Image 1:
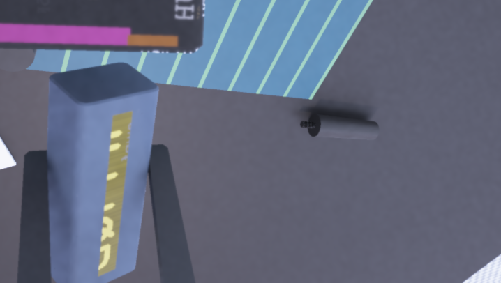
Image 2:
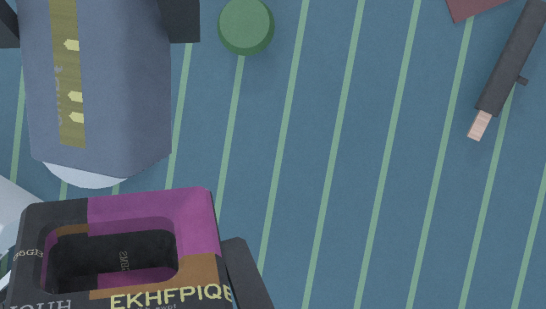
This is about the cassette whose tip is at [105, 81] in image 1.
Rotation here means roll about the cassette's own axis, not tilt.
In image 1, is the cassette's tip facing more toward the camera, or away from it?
toward

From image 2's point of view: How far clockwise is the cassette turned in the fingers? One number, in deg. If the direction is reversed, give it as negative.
26

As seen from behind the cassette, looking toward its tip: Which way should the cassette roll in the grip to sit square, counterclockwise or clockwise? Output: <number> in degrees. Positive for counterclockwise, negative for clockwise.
26

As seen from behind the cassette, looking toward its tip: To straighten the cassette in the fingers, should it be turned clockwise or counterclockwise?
counterclockwise

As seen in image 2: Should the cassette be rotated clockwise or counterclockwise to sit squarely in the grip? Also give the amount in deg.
counterclockwise, 26°
